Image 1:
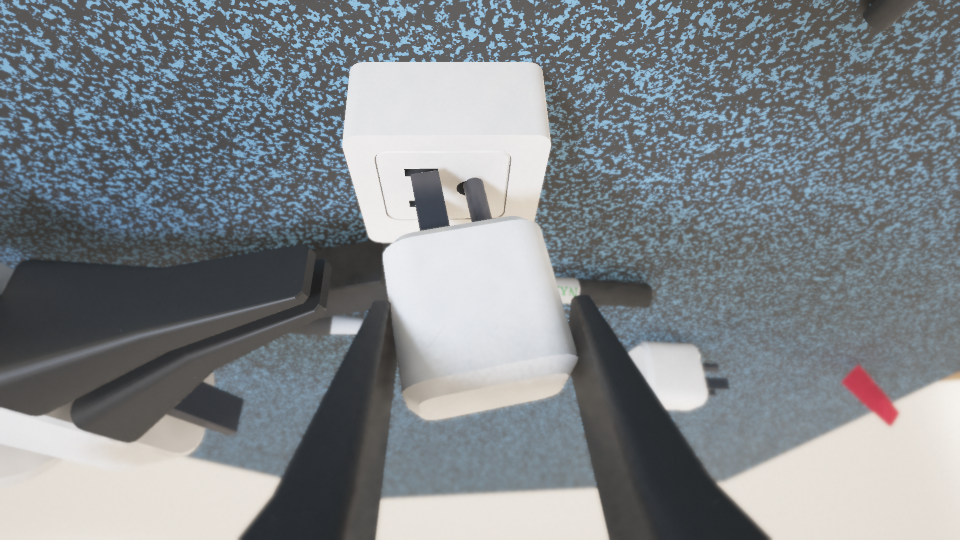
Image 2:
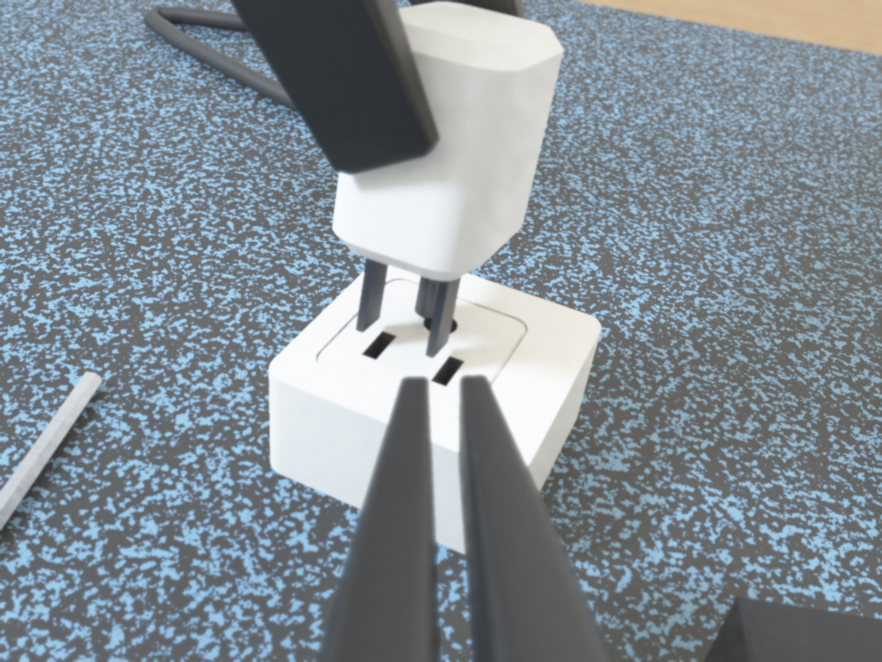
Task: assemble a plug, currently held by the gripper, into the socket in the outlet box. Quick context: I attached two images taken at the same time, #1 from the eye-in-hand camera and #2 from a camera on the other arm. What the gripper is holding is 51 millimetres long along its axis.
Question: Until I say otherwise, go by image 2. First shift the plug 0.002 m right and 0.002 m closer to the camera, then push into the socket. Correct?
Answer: Not yet. Swing the plug's back end 4° left and 9° closer to the camera, pivoting on its tip. Then make that move, and slide it straight in.
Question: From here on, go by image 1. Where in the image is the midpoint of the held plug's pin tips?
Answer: (448, 186)
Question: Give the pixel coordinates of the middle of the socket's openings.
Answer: (444, 188)
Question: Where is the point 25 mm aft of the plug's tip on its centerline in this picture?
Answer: (468, 280)
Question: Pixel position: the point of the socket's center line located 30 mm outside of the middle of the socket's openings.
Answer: (445, 303)
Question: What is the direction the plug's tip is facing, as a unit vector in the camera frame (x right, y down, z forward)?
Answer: [-0.20, -0.88, 0.44]
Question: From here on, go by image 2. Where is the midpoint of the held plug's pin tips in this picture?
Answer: (413, 326)
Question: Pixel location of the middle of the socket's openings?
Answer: (426, 341)
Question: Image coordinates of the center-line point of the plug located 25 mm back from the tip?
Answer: (439, 188)
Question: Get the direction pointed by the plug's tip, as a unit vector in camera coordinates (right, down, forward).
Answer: [-0.17, 0.87, 0.47]
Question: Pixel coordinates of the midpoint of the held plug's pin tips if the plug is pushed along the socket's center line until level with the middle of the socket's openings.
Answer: (413, 333)
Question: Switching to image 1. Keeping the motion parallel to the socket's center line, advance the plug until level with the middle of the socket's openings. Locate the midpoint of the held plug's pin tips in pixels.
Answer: (448, 181)
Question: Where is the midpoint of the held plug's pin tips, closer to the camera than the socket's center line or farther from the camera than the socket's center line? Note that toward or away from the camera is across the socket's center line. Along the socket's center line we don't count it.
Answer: Closer
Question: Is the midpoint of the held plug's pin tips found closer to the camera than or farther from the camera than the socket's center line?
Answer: Closer
